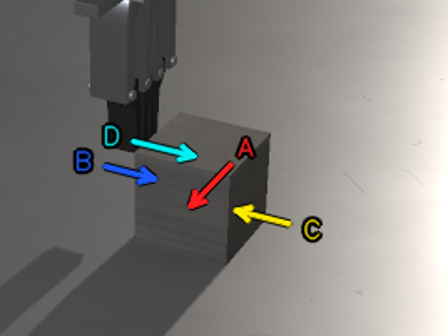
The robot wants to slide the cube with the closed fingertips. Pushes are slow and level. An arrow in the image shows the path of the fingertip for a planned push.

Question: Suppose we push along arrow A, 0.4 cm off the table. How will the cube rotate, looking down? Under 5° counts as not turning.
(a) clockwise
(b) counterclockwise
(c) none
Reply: b
